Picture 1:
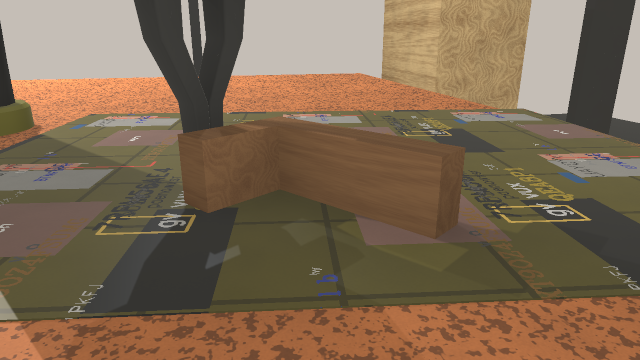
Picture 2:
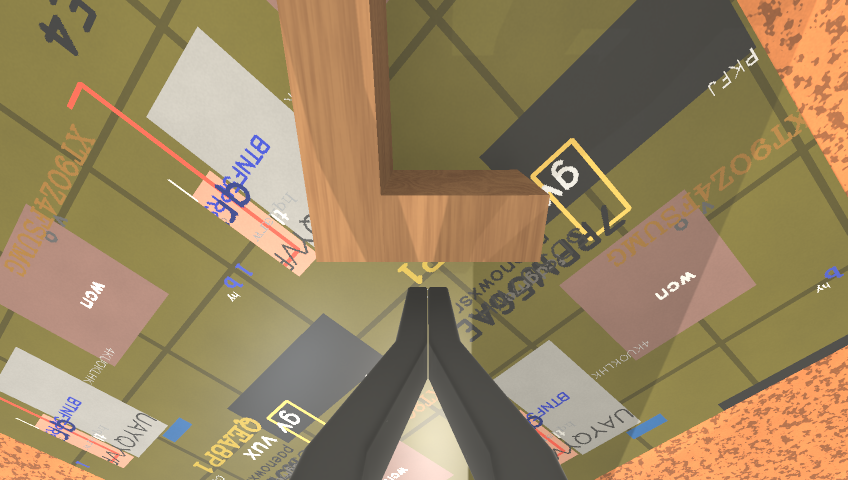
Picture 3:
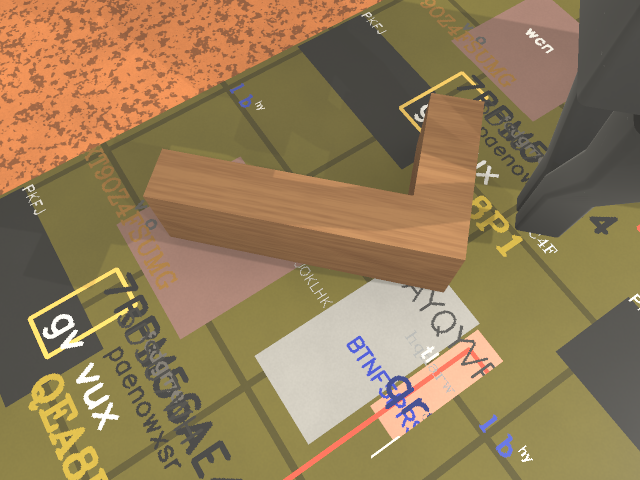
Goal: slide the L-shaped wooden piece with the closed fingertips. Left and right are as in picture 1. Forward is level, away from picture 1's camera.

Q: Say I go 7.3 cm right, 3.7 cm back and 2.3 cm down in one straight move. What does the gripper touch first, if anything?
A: The L-shaped wooden piece
